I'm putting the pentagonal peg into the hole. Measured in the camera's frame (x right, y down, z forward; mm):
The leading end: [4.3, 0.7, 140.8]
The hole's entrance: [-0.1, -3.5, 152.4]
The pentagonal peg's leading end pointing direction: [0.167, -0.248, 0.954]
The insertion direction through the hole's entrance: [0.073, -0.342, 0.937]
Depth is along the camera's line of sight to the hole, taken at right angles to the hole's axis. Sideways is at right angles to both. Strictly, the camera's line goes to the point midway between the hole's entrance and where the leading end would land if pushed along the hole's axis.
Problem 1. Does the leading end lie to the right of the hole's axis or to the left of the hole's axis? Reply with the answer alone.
right
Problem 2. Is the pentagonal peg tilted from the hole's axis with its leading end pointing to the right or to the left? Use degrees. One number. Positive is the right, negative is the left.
6
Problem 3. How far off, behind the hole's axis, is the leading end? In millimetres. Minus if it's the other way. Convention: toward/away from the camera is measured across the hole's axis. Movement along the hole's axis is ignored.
-1.0
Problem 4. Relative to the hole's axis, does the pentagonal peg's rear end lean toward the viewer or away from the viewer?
toward
